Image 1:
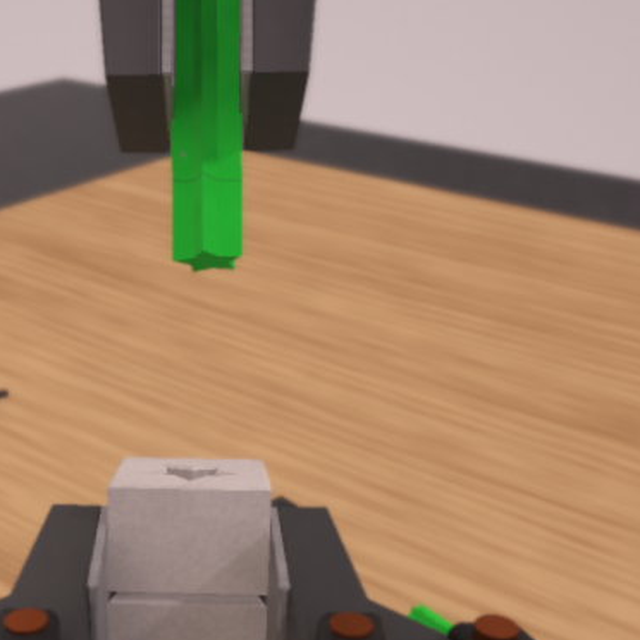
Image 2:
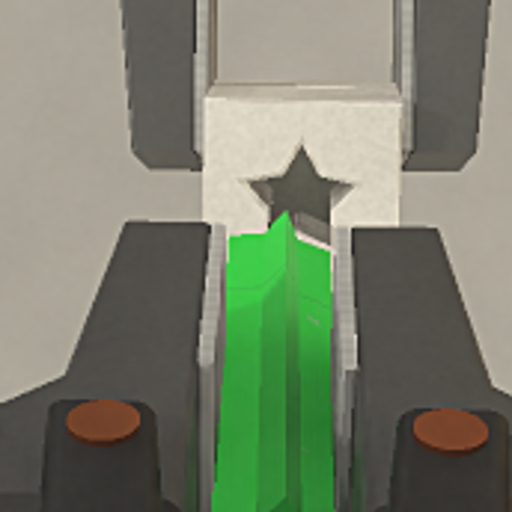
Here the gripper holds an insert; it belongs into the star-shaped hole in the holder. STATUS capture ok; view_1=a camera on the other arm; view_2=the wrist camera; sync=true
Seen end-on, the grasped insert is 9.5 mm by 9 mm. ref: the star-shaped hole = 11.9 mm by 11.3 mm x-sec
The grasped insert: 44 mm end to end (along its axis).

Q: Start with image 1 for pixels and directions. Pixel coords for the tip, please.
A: (208,262)
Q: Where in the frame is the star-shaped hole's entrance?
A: (191,471)
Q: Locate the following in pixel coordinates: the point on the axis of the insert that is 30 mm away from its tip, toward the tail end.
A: (207,42)
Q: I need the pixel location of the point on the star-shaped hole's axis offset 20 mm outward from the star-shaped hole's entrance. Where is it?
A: (193,325)
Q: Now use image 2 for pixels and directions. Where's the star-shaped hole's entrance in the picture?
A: (300,201)
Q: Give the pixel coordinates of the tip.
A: (276,257)
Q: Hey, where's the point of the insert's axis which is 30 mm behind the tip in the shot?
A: (274,438)
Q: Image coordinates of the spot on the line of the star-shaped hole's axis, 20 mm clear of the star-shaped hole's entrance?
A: (298,236)
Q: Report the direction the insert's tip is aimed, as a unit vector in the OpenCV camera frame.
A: [0.05, -0.49, 0.87]
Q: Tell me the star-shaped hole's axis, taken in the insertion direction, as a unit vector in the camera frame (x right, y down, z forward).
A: [0.07, -0.23, 0.97]
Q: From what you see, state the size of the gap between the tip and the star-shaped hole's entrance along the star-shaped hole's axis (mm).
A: 28.4 mm
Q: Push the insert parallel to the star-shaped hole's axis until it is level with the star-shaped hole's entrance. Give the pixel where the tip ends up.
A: (282,205)
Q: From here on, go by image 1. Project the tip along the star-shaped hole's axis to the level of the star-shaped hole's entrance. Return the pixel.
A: (204,470)
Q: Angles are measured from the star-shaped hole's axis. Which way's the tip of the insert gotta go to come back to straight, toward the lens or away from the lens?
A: Away
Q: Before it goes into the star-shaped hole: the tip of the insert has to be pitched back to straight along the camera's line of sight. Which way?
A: Away from the lens
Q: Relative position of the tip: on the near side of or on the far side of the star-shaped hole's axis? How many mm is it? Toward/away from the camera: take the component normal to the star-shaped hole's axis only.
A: Far side, 0.4 mm
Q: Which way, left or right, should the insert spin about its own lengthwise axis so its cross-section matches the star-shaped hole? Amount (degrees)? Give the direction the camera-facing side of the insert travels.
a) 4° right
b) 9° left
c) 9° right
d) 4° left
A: c
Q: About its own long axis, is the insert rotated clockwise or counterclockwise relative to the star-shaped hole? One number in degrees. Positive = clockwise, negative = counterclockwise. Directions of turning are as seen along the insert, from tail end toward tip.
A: 9
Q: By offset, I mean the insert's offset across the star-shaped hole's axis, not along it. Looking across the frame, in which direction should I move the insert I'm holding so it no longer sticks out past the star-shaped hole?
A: To the left.
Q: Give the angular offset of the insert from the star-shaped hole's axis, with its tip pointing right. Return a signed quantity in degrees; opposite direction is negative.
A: 1
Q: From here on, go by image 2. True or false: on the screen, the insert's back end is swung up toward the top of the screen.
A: False
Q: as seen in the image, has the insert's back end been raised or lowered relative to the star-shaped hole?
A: it's been lowered.
